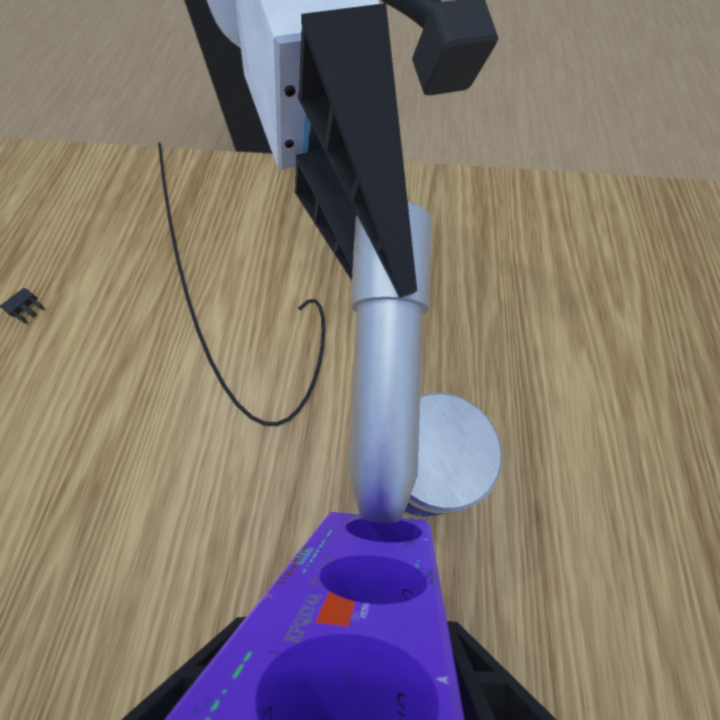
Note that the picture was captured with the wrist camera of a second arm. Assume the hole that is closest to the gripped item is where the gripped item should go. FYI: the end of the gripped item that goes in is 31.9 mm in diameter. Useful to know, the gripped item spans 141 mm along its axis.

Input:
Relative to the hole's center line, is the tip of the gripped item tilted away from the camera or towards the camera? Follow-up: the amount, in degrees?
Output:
0°

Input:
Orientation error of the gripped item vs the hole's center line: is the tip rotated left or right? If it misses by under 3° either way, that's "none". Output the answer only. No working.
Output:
none

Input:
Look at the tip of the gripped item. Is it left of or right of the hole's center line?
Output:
left

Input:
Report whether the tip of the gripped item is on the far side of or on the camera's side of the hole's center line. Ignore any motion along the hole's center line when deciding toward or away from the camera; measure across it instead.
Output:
far side

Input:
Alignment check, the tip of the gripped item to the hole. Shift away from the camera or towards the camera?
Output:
towards

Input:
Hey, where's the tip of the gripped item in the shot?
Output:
[380, 516]

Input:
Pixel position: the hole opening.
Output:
[383, 528]

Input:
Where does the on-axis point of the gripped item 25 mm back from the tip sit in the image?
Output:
[383, 459]

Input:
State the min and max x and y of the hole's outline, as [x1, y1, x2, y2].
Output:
[345, 517, 422, 542]

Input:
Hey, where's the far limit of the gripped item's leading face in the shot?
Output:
[381, 510]

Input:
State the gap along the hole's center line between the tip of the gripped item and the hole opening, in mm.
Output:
3.8

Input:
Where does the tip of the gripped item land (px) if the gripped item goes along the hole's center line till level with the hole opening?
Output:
[380, 525]
